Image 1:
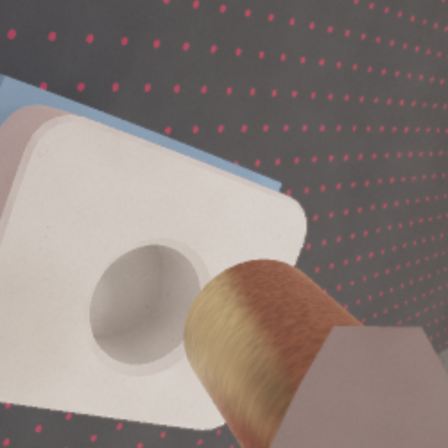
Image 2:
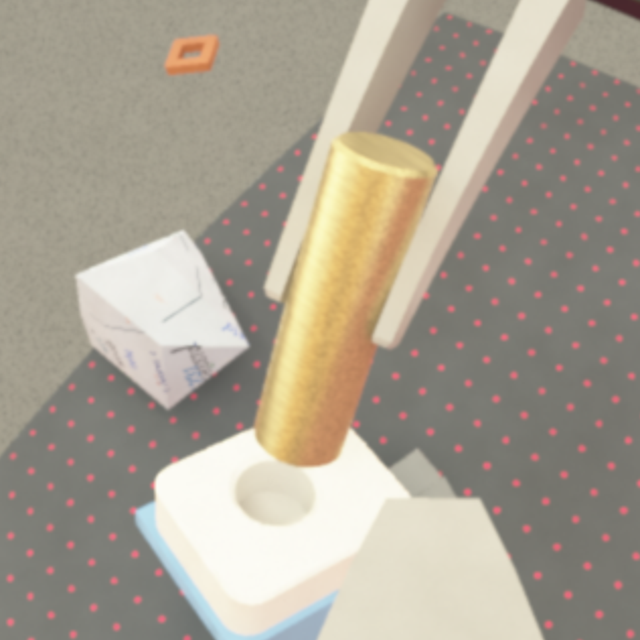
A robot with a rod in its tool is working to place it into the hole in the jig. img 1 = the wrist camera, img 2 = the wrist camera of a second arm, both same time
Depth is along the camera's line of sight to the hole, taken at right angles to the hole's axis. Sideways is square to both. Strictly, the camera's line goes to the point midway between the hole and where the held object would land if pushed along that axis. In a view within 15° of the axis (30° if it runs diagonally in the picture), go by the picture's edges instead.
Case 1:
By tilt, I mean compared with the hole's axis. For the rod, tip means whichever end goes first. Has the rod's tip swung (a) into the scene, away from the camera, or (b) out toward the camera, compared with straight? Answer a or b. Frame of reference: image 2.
b
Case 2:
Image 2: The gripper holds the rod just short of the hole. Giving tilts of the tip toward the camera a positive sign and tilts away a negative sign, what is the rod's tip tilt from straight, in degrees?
+13°
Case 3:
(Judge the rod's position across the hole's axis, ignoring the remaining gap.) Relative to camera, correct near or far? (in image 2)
Far
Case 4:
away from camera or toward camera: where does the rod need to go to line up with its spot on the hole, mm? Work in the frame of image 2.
away from camera, 7 mm
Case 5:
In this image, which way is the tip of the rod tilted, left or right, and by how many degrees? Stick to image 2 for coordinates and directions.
Left, 5 degrees
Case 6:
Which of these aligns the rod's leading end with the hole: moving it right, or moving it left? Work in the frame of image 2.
Left
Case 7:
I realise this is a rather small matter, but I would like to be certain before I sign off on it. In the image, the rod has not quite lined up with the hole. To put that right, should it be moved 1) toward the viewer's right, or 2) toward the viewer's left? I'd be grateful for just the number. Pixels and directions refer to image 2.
2
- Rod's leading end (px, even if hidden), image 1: (252, 326)
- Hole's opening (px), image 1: (151, 308)
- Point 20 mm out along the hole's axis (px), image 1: (197, 341)
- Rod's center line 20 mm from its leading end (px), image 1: (294, 375)
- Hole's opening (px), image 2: (275, 488)
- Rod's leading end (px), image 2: (297, 441)
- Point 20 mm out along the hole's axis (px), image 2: (282, 449)
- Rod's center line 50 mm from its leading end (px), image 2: (341, 292)
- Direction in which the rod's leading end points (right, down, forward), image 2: [-0.32, 0.73, 0.61]
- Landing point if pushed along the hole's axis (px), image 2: (285, 507)
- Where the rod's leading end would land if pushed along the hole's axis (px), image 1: (168, 275)
